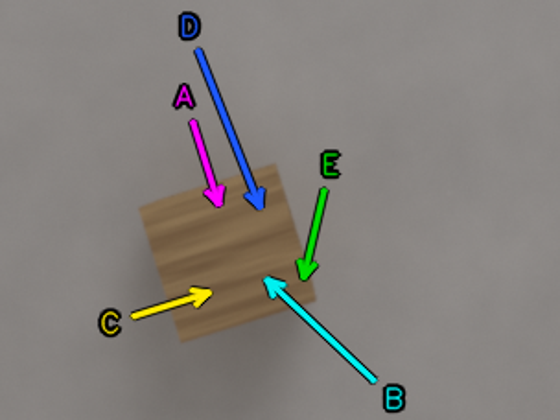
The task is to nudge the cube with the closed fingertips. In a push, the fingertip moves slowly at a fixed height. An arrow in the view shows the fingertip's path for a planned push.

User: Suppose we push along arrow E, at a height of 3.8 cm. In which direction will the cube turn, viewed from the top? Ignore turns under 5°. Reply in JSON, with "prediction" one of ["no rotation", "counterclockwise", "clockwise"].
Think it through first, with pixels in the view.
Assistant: The push goes from [324, 190] to [303, 277].
In the view, it goes mostly down.
The center of mass is at [231, 246]. Projected to the push's height, it's at [228, 253].
The push's line passes right of the center of mass.
Pushing down, right of the center of mass, turns it clockwise.
Answer: {"prediction": "clockwise"}
